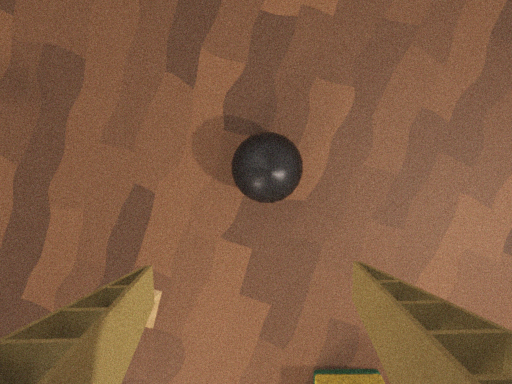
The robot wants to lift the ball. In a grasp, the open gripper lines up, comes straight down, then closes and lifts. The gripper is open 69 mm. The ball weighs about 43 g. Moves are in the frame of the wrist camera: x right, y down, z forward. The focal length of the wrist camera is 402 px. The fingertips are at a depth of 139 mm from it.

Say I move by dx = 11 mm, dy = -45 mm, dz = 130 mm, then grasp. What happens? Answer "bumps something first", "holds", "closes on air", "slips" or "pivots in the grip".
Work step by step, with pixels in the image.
Open fingertips: (219, 171) and (322, 170)
Their height above the table: 47 mm
Way in: clear.
The fingers overlap it by 5 mm from their tips.
They meet a corner or a slope.
That's too steep for friction to hold.
Answer: slips

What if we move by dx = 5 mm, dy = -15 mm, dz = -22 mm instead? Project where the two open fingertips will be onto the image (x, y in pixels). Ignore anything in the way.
(151, 250) and (387, 245)

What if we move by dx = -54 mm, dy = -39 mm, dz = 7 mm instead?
(8, 171) and (199, 168)

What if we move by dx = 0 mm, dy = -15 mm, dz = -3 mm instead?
(150, 243) and (354, 239)

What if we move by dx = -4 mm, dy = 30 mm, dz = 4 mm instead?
(144, 365) and (338, 361)

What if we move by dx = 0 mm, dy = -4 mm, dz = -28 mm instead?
(126, 293) and (374, 288)

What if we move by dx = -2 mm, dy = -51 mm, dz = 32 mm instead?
(168, 147) and (330, 144)

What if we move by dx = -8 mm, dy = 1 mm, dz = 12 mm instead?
(139, 279) and (322, 275)

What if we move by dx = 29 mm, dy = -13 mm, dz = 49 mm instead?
(243, 232) and (390, 229)
